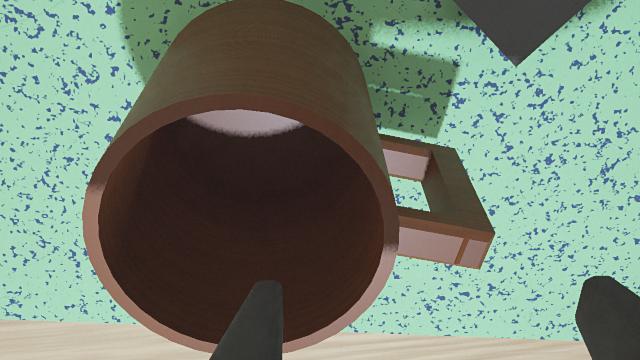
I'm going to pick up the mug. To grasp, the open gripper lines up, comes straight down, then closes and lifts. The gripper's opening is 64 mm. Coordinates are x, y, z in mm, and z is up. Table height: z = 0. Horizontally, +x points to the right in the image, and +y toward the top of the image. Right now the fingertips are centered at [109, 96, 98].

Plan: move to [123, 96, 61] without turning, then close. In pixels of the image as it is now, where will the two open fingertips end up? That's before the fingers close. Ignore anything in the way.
[337, 213] and [575, 210]

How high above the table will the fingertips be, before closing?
61 mm

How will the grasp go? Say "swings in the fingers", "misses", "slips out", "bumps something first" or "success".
success
